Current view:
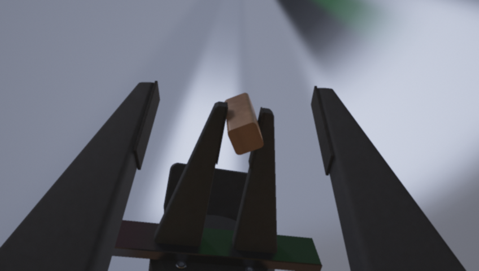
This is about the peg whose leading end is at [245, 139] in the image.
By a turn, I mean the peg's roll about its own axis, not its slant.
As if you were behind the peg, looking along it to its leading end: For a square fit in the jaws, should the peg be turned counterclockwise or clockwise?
Counterclockwise
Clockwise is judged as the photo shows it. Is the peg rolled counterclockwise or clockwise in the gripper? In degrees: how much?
Counterclockwise, 30.8 degrees
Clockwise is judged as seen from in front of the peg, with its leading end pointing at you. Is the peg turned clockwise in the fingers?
No
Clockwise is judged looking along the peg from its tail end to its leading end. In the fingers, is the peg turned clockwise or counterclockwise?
Clockwise
